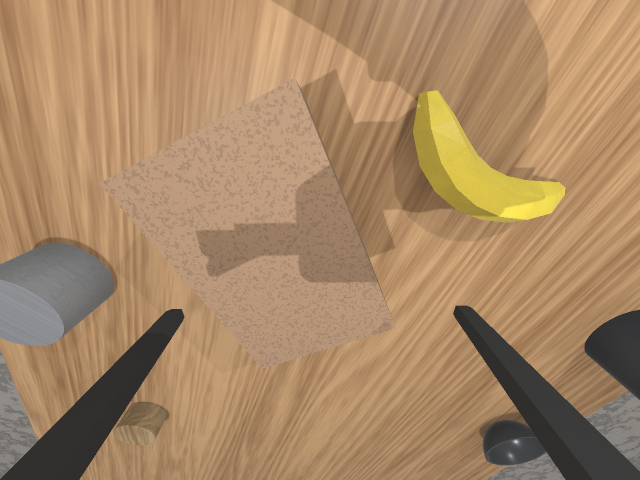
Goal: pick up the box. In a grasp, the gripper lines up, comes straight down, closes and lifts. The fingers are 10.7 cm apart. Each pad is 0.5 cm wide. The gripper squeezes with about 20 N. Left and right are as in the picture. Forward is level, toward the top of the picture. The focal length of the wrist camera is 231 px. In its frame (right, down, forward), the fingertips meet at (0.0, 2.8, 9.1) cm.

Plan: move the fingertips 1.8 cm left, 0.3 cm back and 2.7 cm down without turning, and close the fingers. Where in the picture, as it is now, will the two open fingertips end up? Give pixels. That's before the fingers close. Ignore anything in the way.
(176, 276) and (388, 274)

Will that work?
Yes.

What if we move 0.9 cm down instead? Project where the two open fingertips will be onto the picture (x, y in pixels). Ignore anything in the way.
(194, 296) and (442, 293)

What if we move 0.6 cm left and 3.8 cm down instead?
(209, 260) and (406, 258)

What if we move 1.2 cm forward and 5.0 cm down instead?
(223, 230) and (413, 228)

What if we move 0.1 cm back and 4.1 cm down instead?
(221, 260) and (414, 257)
